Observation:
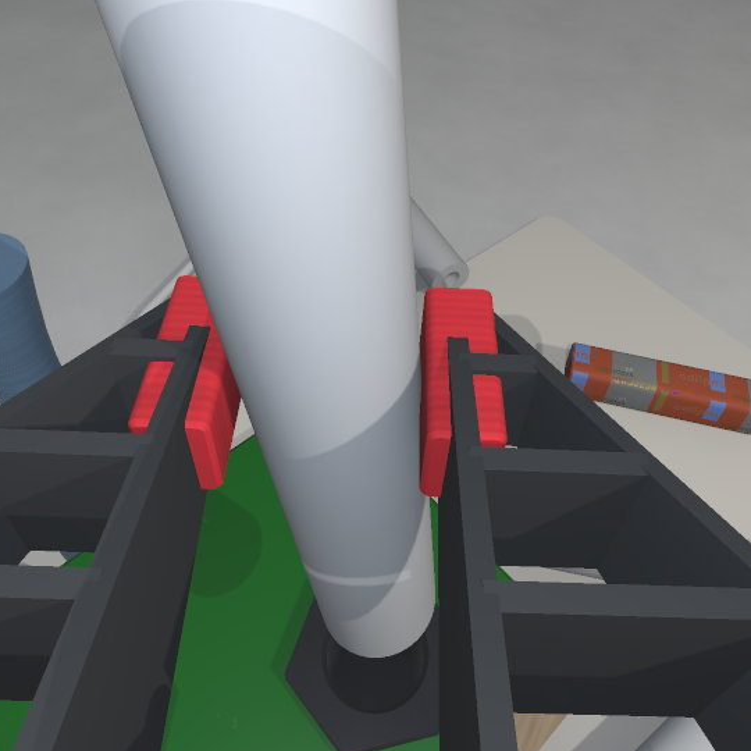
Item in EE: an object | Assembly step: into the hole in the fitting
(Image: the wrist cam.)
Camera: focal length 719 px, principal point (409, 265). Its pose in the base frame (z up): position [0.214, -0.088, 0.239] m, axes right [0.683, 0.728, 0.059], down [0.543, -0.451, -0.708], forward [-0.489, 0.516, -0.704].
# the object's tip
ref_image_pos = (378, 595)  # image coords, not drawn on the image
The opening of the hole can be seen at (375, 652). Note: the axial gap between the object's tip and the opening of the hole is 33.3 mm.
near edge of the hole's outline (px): (371, 707)
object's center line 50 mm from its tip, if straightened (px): (390, 433)
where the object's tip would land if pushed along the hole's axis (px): (373, 659)
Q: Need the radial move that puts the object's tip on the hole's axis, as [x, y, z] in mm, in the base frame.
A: [-0.7, 1.2, 0.0]
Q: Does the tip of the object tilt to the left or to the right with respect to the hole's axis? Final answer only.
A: right
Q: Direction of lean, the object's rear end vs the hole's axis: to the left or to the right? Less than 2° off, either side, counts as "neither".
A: left
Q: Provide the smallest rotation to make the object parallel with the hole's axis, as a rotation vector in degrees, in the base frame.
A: [-5, 4, 0]
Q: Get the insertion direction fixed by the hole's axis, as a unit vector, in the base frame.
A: [0.00, 0.00, -1.00]
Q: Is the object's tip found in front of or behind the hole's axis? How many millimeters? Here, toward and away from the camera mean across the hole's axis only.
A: in front, 1.3 mm
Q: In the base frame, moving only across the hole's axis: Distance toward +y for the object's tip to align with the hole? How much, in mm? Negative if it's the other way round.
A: 1.2
